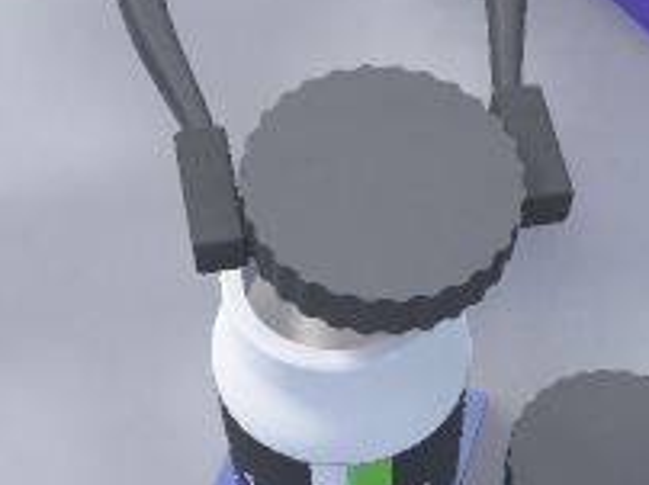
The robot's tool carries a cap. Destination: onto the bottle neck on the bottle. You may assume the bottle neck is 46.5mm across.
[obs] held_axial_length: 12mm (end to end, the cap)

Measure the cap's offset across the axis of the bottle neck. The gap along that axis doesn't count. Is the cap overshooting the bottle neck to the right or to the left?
right
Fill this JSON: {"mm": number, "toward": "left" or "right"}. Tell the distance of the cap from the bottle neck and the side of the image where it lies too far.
{"mm": 8, "toward": "right"}
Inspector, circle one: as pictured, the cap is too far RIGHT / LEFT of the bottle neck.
Right
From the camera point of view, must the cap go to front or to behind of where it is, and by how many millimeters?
To front, 3 mm
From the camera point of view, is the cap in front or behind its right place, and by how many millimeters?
Behind, 3 mm
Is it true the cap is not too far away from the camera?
No
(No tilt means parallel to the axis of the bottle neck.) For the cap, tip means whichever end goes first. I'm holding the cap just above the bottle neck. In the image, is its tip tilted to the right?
No
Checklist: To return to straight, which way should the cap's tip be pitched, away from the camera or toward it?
The tip should be pitched 5° toward the camera.
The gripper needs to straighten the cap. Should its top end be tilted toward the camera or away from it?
away
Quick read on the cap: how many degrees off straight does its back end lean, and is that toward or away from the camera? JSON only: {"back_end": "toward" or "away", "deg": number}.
{"back_end": "toward", "deg": 5}
